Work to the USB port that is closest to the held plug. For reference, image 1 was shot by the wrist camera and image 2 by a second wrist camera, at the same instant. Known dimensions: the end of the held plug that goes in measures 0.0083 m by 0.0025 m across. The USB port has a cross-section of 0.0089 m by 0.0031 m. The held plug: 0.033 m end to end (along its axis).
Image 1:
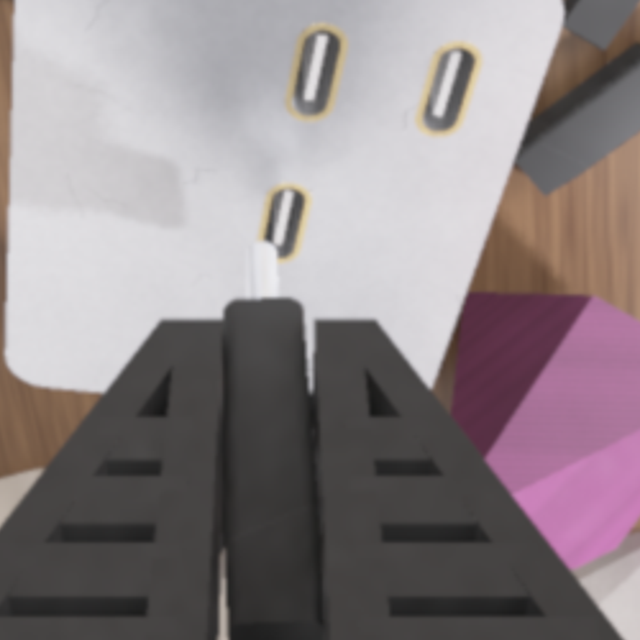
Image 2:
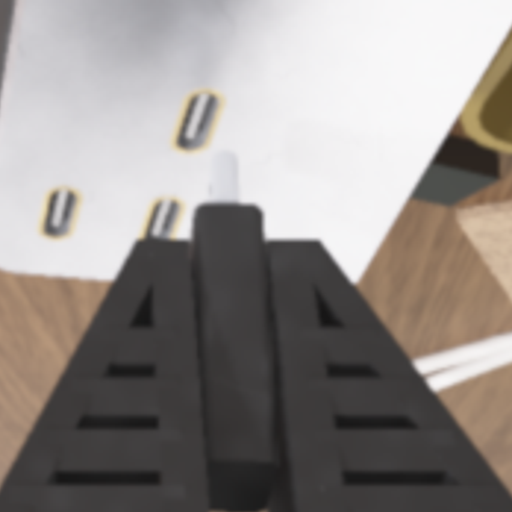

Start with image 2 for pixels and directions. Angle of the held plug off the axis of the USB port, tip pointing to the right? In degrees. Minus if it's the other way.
2
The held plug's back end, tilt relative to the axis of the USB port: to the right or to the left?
left
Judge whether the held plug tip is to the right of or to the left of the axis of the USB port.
right
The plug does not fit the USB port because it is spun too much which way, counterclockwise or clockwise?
counterclockwise
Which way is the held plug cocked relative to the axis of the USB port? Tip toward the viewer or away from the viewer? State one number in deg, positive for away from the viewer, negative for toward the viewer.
2
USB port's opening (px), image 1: (283, 224)
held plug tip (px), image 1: (261, 273)
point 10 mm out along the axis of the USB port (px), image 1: (284, 305)
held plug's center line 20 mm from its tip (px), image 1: (268, 478)
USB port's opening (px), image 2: (197, 122)
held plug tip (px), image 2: (221, 176)
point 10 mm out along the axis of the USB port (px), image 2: (202, 203)
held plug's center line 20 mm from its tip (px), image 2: (229, 353)
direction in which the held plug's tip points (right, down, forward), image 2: [0.03, -0.81, 0.58]
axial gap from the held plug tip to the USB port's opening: 7 mm
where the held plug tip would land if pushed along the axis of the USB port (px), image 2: (217, 124)
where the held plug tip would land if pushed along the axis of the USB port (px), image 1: (261, 221)
